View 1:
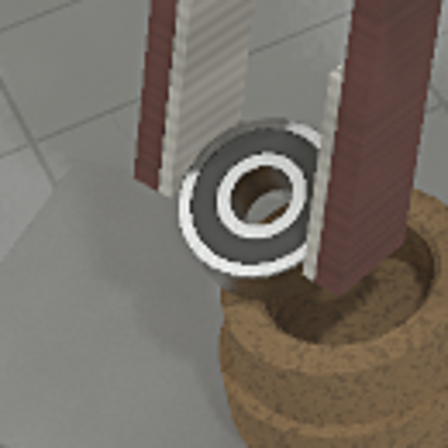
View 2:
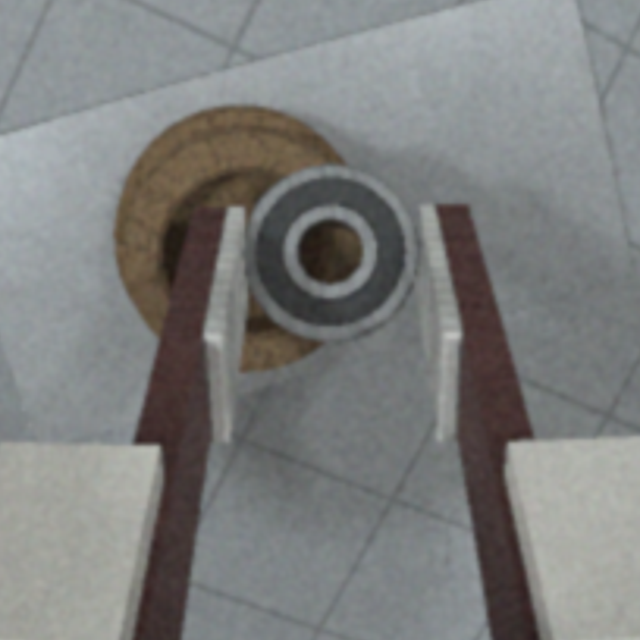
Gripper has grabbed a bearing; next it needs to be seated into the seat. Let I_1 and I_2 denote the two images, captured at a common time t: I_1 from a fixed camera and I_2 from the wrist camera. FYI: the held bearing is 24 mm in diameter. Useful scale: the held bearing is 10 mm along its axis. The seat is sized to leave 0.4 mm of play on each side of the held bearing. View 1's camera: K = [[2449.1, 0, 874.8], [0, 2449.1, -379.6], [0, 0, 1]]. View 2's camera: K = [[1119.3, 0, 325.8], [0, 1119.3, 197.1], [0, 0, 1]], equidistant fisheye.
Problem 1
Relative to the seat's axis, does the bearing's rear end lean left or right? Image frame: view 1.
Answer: left
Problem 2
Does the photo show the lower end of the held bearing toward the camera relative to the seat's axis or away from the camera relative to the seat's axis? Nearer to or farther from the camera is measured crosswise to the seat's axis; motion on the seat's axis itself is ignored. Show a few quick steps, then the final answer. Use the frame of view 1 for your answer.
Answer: View 1: leading end at (276, 220), seat at (348, 273)
View 2: leading end at (334, 259), seat at (246, 256)
Let g be the gap along the axis, d the offset away from view 1's camera, and s the offset to the right in view 1
s ≈ -8.5 mm
In view 1 it looks 9.9 mm out along the axis: 0.69 g + 0.73 d + 0.01 s = 9.9
In view 2 it looks 12.2 mm across the axis (right is positive): 0.59 d - 0.81 s = 12.2
Solving: g = 4.9 mm, d = 9.0 mm
Final answer: away
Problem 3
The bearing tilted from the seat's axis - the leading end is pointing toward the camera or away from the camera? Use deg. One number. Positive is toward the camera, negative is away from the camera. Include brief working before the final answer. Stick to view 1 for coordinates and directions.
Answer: Leading end at (276, 220)
10 mm back along its center line: (261, 195)
If it were straight, that would be at (267, 171)
The difference has a component of 18.2 px toward the camera
At about 4.93 px/mm, that's 18.2 / 4.93 = 3.7 mm
Its rear end leans asin(3.7 / 10) = 22° that way, so its leading end points away from the camera
Final answer: -22
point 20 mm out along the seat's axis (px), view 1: (330, 175)
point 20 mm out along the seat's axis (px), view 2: (255, 292)
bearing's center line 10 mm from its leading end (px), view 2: (330, 251)
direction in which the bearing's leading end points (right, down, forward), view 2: [0.07, 0.17, 0.98]
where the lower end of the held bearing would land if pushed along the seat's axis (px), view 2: (330, 251)
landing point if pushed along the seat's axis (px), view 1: (281, 243)
